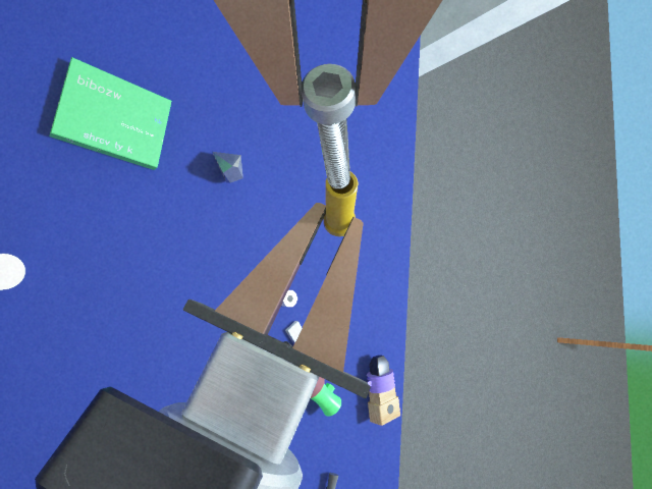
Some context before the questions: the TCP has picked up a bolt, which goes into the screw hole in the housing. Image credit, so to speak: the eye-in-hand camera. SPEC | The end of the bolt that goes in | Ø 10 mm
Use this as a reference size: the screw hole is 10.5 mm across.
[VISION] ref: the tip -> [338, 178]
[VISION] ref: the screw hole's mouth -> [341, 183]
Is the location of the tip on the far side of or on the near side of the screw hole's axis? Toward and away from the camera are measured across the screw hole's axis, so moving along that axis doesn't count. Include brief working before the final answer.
Tip at [338, 178], screw hole at [341, 183]
Gap along the axis ≈ 2.0 mm
Pushed straight in, it lands at [338, 180]
Its miss has a component of 2.1 px to the far side
Scale that way ≈ 2.06 px/mm
Offset = 2.1 / 2.06 = 1.0 mm
=> far side
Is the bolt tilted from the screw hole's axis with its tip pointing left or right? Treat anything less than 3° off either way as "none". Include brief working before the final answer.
Tip at [338, 178]
50 mm back along its center line: [330, 111]
If it were straight, that would be at [342, 102]
The difference has a component of 11.2 px left
At about 3.22 px/mm, that's 11.2 / 3.22 = 3.5 mm
Its tail end leans asin(3.5 / 50) = 4° that way, so its tip points right
=> right
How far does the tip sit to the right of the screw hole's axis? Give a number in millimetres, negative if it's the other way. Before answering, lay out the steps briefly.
Tip at [338, 178], screw hole at [341, 183]
Gap along the axis ≈ 2.0 mm
Pushed straight in, it lands at [338, 180]
Its miss has a component of 3.1 px left
Scale that way ≈ 2.29 px/mm
Offset = 3.1 / 2.29 = 1.4 mm
=> -1.4
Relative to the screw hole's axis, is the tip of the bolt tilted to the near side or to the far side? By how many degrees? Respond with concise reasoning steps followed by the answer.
Tip at [338, 178]
50 mm back along its center line: [330, 111]
If it were straight, that would be at [342, 102]
The difference has a component of 9.1 px to the near side
At about 2.7 px/mm, that's 9.1 / 2.7 = 3.4 mm
Its tail end leans asin(3.4 / 50) = 4° that way, so its tip points to the far side
=> far side, 4°
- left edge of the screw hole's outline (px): [329, 182]
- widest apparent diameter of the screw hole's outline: 24 px
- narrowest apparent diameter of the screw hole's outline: 21 px
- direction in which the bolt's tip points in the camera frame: [0.08, 0.25, 0.96]
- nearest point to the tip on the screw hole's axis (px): [341, 180]
